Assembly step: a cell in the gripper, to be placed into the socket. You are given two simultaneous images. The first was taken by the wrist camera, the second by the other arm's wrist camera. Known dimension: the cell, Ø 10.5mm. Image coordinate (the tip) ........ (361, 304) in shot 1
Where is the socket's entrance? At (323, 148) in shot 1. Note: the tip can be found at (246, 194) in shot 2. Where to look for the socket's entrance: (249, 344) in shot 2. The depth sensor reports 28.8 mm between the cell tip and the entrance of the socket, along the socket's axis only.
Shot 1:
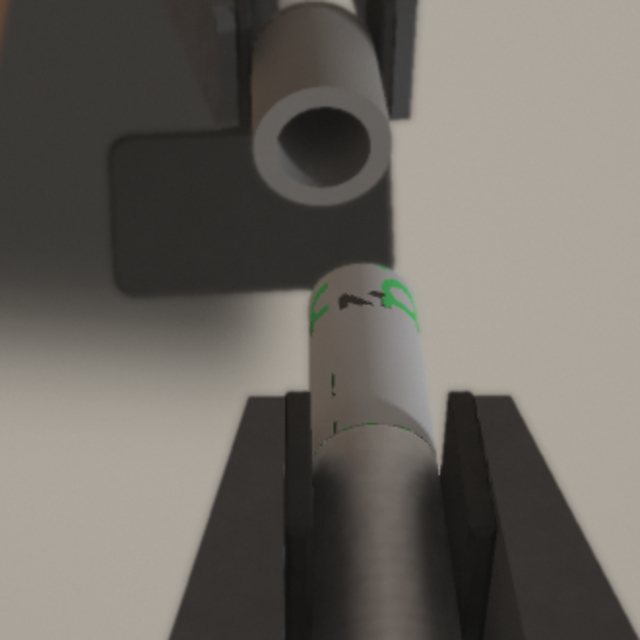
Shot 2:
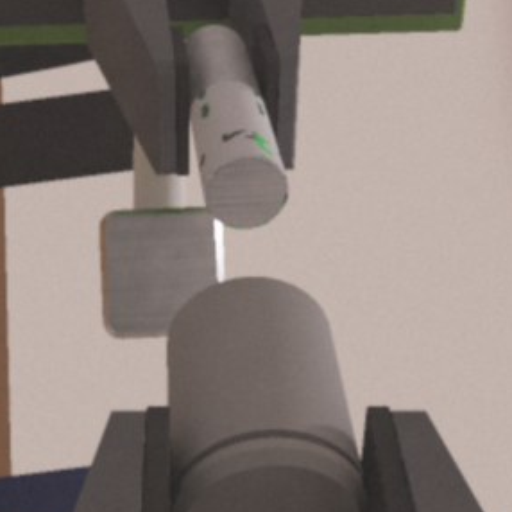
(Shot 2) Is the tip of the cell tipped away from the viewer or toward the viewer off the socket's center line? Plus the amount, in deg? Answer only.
toward, 1.3°

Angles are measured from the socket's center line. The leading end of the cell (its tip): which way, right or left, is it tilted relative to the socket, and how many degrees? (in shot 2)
Right, 2.7°

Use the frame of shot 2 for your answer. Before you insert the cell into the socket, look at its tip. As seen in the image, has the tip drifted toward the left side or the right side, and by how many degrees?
The right side, 2.7 degrees
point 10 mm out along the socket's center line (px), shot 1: (328, 196)
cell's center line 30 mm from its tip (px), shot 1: (379, 544)
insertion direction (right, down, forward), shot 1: [-0.04, -0.57, 0.82]
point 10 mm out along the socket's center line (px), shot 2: (241, 285)
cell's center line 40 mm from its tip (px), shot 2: (215, 66)
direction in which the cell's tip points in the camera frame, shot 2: [0.08, 0.50, -0.86]
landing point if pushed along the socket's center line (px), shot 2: (268, 342)
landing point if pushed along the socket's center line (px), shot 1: (339, 148)

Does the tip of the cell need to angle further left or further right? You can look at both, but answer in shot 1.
Further left

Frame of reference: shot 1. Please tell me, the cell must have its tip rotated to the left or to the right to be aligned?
To the left.

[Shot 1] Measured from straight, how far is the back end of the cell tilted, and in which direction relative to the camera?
2.0°, toward the camera

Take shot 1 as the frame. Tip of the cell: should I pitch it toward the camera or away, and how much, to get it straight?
Toward, 2.0°

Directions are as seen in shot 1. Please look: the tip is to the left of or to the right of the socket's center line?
right

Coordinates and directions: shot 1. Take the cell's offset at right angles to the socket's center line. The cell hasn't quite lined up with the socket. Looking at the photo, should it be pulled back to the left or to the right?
It should be pulled back to the left.
